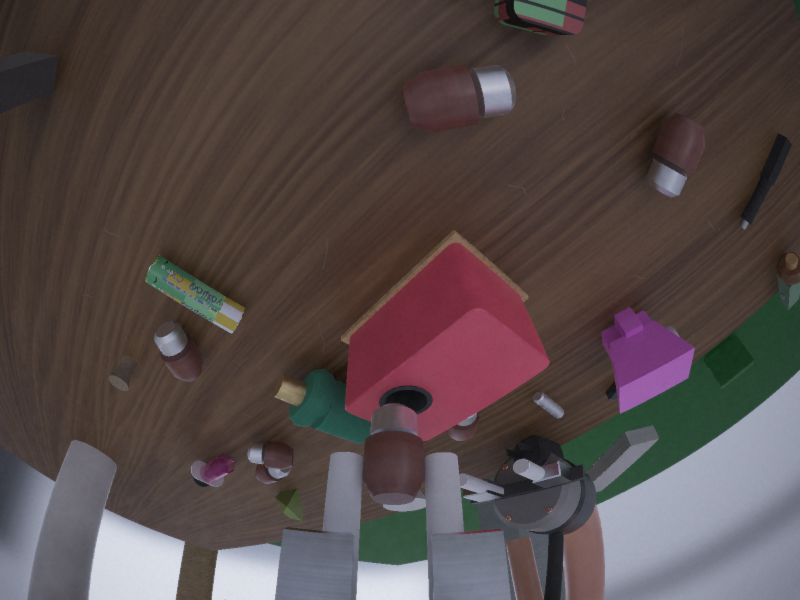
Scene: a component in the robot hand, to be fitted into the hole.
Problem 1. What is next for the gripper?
Swing the component's back end 3° to the right, pivoting on its tip. Move the component 4.8 mm to the right and 6.9 mm further from the camera. Then slide it straight in.
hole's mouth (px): (406, 402)
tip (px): (394, 411)
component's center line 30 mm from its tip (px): (393, 486)
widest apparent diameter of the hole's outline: 43 px
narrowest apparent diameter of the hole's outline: 24 px
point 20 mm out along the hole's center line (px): (409, 445)
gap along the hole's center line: 8.8 mm
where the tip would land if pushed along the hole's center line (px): (393, 393)
